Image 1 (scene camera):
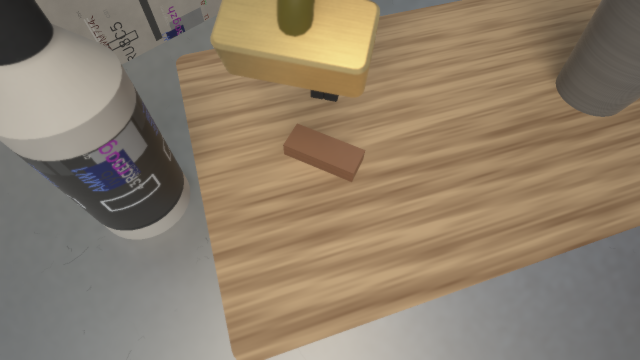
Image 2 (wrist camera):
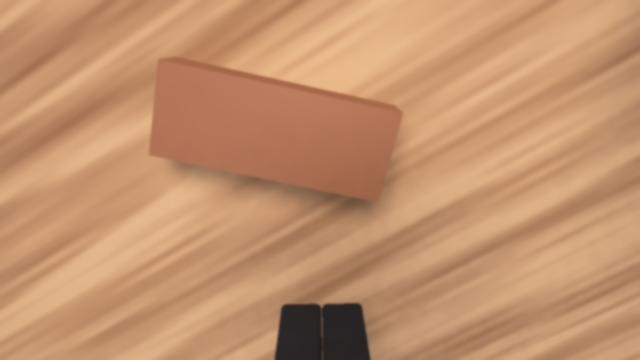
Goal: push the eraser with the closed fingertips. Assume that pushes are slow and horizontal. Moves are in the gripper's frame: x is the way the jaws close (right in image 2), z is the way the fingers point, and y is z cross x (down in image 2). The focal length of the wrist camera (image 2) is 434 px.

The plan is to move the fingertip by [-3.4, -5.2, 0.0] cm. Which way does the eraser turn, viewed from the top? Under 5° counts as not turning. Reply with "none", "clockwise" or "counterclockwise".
clockwise

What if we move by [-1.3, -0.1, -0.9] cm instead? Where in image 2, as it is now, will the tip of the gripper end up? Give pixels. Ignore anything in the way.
[269, 335]

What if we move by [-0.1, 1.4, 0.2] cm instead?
[317, 353]

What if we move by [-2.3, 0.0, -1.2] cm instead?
[228, 346]
